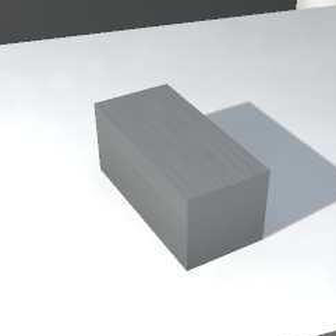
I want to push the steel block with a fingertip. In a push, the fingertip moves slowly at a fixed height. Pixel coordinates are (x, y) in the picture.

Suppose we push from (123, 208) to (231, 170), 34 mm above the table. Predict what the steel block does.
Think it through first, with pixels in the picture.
In the picture, it goes mostly right.
The center of mass is at (176, 169). Projected to the push's height, it's at (175, 154).
The push's line passes below the center of mass.
Pushing right, below the center of mass, turns it counterclockwise.
Answer: It slides, and turns counterclockwise by about 45° (seen from above).
